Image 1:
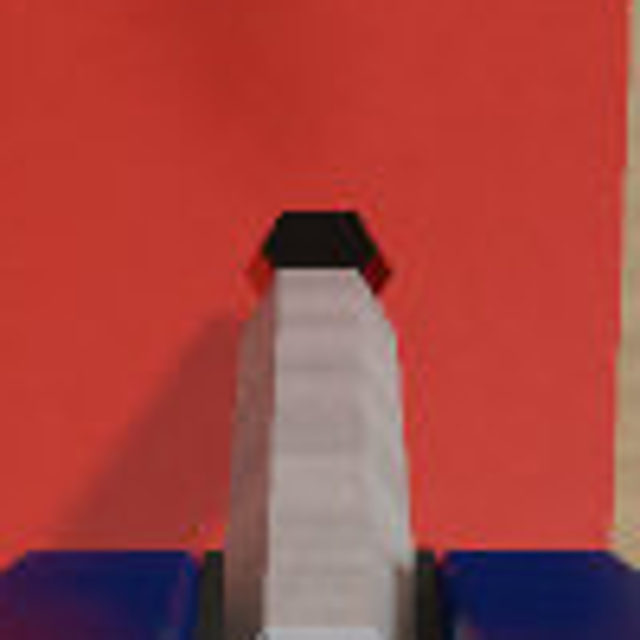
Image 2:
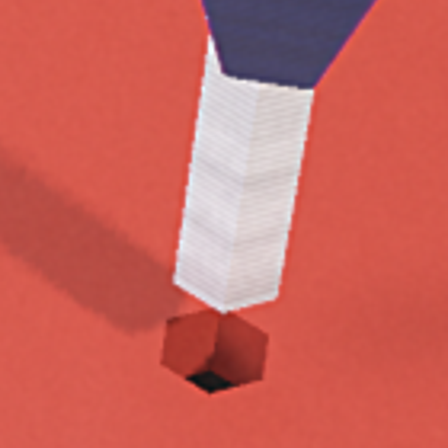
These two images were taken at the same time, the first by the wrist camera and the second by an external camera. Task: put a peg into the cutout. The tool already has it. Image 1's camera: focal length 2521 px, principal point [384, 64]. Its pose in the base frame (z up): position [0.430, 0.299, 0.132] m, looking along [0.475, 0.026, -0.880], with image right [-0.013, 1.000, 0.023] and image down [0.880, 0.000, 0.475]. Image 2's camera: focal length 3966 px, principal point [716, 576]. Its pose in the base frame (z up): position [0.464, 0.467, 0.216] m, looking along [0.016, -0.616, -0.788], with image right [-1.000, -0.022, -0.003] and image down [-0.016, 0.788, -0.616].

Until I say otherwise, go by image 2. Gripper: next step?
It's lined up and straight, so push it straight in.
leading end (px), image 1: [318, 329]
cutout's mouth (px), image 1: [318, 272]
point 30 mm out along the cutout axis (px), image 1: [318, 547]
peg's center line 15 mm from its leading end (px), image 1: [318, 465]
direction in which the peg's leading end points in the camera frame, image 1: [-0.02, -0.29, 0.96]
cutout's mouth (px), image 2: [215, 349]
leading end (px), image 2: [227, 272]
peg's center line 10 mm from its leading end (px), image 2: [245, 164]
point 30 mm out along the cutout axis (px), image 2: [268, 19]
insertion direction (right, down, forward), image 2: [-0.20, 0.60, 0.77]
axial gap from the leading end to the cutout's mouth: 7.5 mm
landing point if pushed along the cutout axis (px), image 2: [215, 349]
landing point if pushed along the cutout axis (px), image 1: [318, 272]
